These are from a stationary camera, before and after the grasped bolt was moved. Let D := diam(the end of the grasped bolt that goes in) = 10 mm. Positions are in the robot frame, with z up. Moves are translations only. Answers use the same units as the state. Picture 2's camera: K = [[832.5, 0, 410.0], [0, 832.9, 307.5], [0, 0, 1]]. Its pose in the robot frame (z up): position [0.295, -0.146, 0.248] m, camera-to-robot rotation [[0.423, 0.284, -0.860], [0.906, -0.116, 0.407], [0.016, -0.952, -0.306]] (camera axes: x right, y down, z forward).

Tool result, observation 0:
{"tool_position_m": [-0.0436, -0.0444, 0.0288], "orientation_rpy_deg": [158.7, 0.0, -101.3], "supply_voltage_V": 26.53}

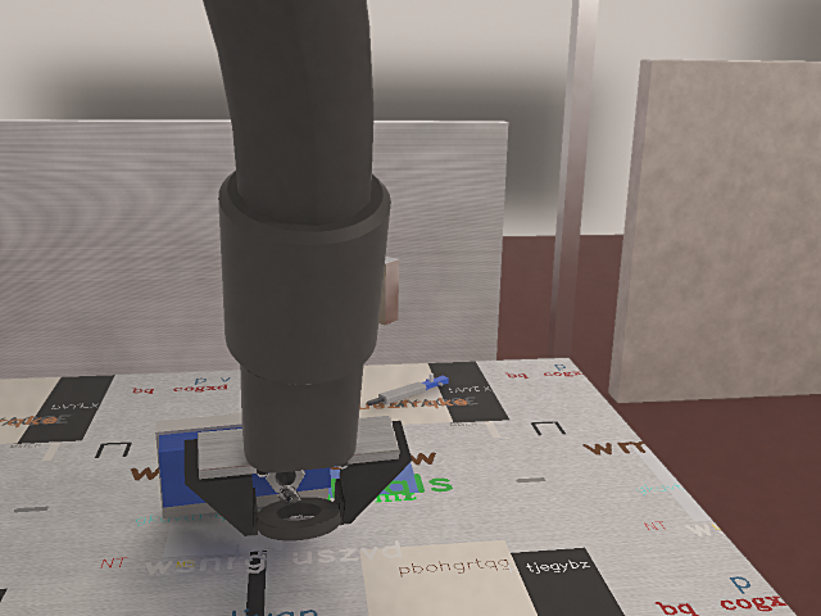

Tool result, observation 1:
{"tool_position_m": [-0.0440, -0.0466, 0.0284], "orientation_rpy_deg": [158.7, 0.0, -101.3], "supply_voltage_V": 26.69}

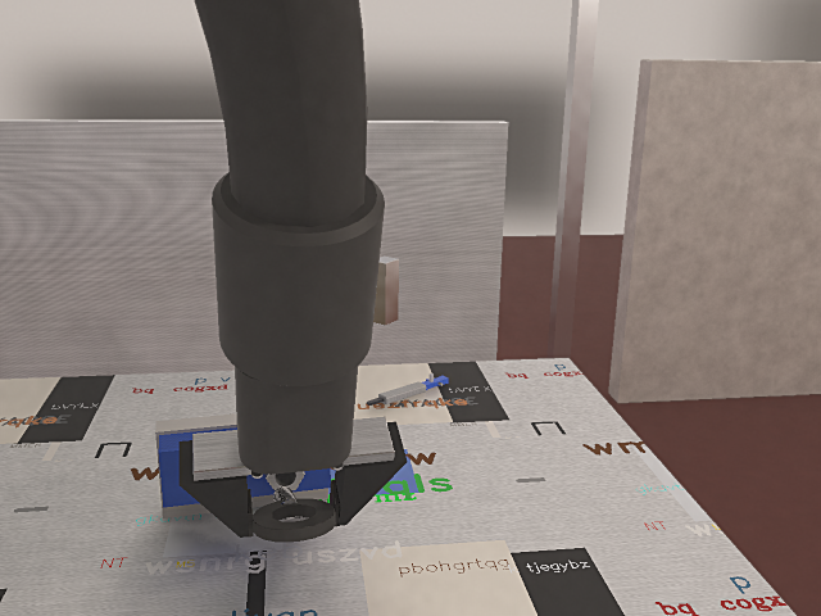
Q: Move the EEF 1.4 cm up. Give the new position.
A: [-0.0440, -0.0466, 0.0424]

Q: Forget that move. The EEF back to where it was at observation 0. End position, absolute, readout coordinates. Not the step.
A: [-0.0436, -0.0444, 0.0288]
